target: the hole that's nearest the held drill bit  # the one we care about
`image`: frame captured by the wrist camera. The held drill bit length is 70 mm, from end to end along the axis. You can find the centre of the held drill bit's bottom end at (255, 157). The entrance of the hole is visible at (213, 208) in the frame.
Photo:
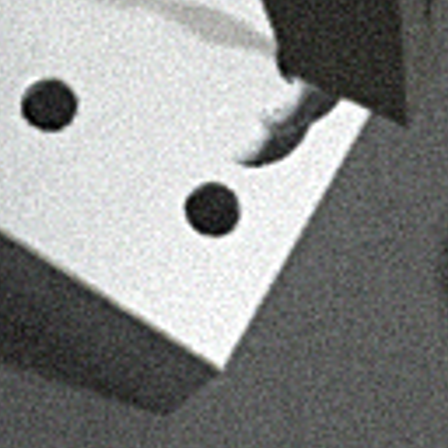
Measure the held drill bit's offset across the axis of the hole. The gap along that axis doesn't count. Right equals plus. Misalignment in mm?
-3.4 mm
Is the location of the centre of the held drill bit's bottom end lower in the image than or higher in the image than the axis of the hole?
Lower
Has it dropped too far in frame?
Yes
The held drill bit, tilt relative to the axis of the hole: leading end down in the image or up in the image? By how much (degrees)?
Up, 2°
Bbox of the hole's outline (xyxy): [185, 181, 240, 236]
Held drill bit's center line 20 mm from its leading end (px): (311, 92)
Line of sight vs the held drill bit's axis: 22°
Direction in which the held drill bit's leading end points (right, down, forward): [-0.30, 0.36, 0.88]
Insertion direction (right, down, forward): [-0.31, 0.39, 0.87]
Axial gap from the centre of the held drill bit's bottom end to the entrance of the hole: 31.2 mm
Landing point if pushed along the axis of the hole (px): (182, 243)
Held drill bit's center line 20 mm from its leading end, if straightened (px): (315, 85)
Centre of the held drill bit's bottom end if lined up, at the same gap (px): (289, 117)
